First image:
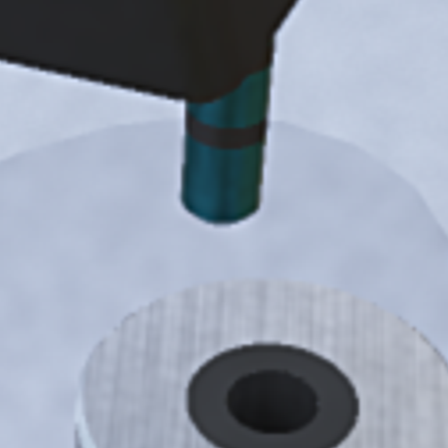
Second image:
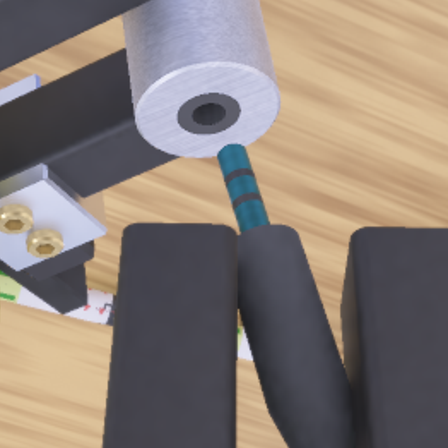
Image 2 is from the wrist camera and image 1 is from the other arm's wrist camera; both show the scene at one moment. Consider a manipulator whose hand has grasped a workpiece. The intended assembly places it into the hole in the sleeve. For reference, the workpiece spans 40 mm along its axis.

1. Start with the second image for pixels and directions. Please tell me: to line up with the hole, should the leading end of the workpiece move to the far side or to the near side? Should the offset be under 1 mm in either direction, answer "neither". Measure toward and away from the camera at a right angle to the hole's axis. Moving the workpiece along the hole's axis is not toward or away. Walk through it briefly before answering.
The second image: tip at (230, 150), hole at (208, 114)
The first image: tip at (219, 209), hole at (272, 402)
Let g be the gap along the axis, d the offset away from the second image's camera, and s the offset to the right in the second image
s ≈ 1.8 mm
In the second image it looks 4.5 mm out along the axis: 0.78 g + 0.63 d - 0.01 s = 4.5
In the first image it looks -3.0 mm across the axis (right is positive): 0.97 d + 0.25 s = -3.0
Solving: g = 8.7 mm, d = -3.6 mm
=> far side
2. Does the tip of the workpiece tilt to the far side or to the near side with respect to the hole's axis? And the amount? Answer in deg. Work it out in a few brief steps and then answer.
Tip at (230, 150)
30 mm back along its center line: (302, 376)
If it were straight, that would be at (274, 385)
The difference has a component of 2.0 px to the near side
At about 4.37 px/mm, that's 2.0 / 4.37 = 0.5 mm
Its tail end leans asin(0.5 / 30) = 1° that way, so its tip points to the far side
=> 1 degree to the far side
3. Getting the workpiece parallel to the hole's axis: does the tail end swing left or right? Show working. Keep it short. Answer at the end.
Tip at (230, 150)
30 mm back along its center line: (302, 376)
If it were straight, that would be at (274, 385)
The difference has a component of 29.2 px right
At about 9.94 px/mm, that's 29.2 / 9.94 = 2.9 mm
Its tail end leans asin(2.9 / 30) = 6° that way, so its tip points left
=> left
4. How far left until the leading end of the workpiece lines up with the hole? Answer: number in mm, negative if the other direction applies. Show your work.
Tip at (230, 150), hole at (208, 114)
Gap along the axis ≈ 8.7 mm
Pushed straight in, it lands at (220, 92)
Its miss has a component of 14.7 px right
Scale that way ≈ 8.28 px/mm
Offset = 14.7 / 8.28 = 1.8 mm
=> 1.8
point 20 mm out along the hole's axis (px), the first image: (304, 34)
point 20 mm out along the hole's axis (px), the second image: (232, 251)
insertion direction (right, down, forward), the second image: [-0.15, -0.81, 0.57]
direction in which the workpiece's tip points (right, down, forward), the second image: [-0.25, -0.78, 0.58]
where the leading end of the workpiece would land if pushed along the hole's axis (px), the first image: (210, 357)
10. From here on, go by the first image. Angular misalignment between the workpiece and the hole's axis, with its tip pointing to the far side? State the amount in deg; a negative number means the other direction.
-6
